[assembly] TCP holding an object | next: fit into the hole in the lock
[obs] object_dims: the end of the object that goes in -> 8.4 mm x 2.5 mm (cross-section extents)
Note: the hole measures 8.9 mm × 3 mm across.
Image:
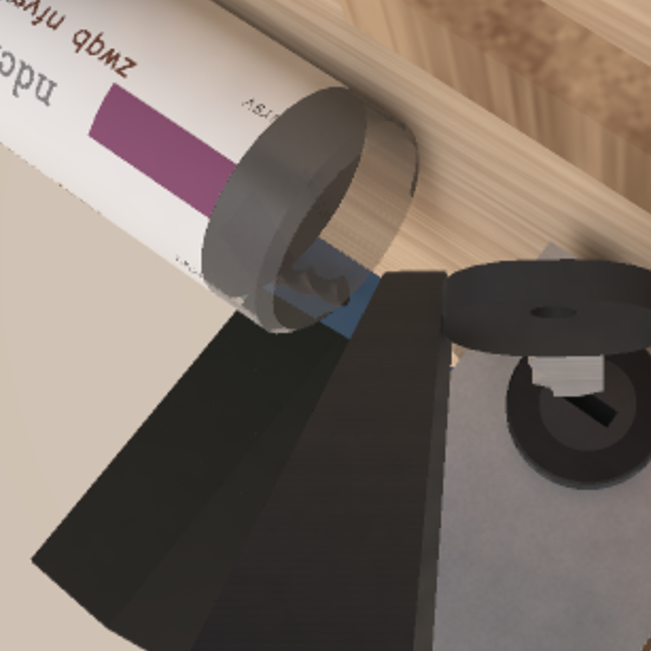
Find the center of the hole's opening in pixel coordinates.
(587, 403)
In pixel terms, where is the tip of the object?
(565, 385)
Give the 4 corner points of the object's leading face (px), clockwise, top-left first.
(554, 374), (576, 374), (576, 396), (553, 396)
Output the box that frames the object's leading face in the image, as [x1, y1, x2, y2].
[553, 374, 576, 396]
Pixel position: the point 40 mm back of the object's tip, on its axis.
(552, 282)
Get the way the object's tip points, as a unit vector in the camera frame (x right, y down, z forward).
[0.03, 0.30, 0.95]
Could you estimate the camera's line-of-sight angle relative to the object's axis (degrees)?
13 degrees
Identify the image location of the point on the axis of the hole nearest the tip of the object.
(594, 284)
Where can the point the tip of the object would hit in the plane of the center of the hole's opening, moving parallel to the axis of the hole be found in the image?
(565, 481)
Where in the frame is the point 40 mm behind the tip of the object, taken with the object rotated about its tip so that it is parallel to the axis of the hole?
(565, 263)
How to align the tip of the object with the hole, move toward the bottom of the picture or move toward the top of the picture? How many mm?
up, 11.7 mm
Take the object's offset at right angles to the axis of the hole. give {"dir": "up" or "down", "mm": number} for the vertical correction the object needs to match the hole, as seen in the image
{"dir": "up", "mm": 11.7}
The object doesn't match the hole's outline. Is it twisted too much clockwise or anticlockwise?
anticlockwise
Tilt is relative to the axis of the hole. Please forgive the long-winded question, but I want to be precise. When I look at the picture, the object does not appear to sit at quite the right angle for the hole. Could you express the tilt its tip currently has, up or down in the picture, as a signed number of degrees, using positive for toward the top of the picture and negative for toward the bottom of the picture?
+2°
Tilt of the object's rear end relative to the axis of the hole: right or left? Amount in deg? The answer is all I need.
left, 2 degrees
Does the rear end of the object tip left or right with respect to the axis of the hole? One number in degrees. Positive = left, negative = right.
2
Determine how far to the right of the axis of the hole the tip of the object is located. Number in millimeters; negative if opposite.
-3.3
